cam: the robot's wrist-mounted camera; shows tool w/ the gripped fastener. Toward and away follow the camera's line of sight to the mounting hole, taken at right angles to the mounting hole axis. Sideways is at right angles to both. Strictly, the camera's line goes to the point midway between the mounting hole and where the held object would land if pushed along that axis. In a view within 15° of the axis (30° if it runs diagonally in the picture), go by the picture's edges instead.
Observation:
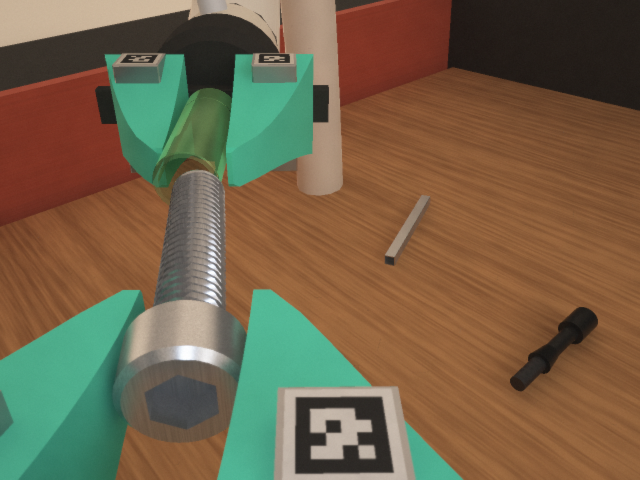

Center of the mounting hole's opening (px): (186, 183)
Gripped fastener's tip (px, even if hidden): (198, 192)
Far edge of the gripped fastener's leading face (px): (191, 212)
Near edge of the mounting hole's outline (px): (193, 159)
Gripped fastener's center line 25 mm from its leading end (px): (195, 236)
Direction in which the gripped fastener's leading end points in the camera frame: [-0.13, -0.53, 0.84]
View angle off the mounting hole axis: 29°
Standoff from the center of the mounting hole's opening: 4 mm
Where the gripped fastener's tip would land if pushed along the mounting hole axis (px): (200, 185)
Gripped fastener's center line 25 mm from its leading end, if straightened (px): (184, 236)
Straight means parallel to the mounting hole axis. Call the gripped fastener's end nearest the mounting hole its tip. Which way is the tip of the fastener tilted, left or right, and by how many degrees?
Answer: Left, 6 degrees
